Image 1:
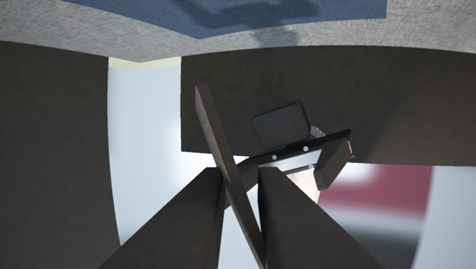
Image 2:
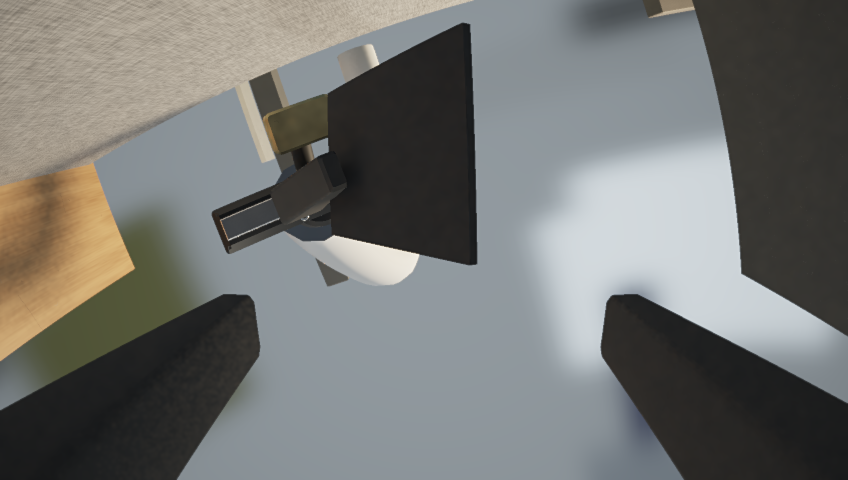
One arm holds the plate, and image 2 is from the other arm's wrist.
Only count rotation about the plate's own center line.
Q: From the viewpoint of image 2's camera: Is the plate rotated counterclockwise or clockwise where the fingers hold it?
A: Clockwise

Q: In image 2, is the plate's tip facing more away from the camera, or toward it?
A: Toward

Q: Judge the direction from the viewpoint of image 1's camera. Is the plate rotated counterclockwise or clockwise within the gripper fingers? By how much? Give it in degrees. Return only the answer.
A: Counterclockwise, 19°

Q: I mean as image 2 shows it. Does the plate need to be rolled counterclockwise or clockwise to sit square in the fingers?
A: Counterclockwise

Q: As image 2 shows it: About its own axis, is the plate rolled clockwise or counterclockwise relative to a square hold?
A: Clockwise
